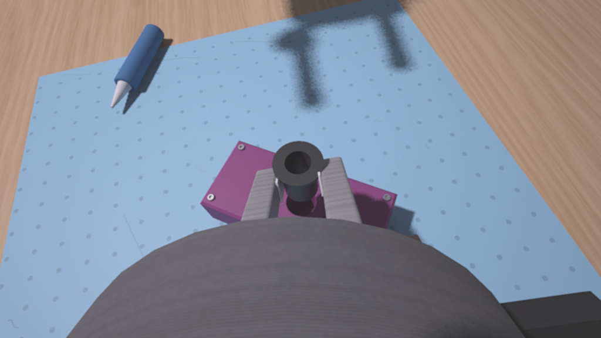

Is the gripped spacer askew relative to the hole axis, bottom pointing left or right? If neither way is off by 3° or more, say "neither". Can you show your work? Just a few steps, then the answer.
Bottom at (301, 186)
20 mm back along its center line: (298, 167)
If it were straight, that would be at (298, 167)
The difference has a component of 0.0 px right
At about 2.18 px/mm, that's 0.0 / 2.18 = 0.0 mm
Its rear end leans asin(0.0 / 20) = 0° that way
=> neither
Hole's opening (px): (301, 201)
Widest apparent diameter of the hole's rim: 31 px
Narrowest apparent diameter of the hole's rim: 28 px
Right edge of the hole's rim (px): (316, 199)
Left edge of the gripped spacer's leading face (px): (285, 189)
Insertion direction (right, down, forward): [0.06, 0.49, 0.87]
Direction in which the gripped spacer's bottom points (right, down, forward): [0.06, 0.50, 0.87]
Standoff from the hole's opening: 22.4 mm
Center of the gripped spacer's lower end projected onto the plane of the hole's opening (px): (304, 203)
